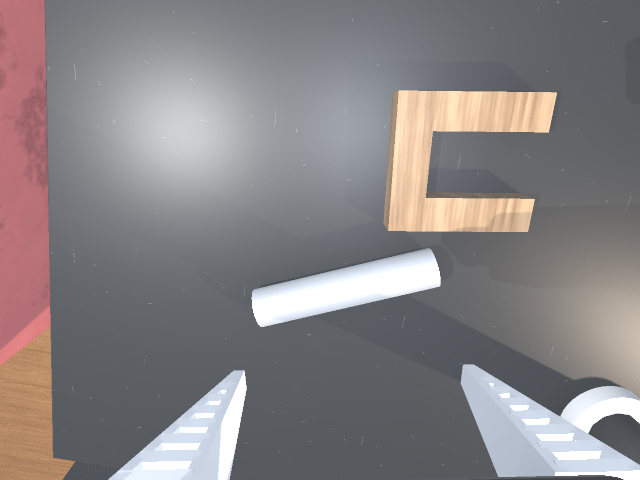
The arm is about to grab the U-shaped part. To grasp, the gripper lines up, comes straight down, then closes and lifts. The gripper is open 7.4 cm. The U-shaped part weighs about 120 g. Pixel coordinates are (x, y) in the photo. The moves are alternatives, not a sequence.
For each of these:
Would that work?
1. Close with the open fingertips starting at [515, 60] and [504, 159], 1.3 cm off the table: Yes.
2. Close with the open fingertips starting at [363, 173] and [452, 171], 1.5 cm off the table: Yes.
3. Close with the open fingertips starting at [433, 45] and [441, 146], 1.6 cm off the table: Yes.
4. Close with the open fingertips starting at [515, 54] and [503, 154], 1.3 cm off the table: Yes.
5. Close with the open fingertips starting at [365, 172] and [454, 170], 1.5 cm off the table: Yes.
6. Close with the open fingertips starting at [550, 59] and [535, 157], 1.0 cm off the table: Yes.
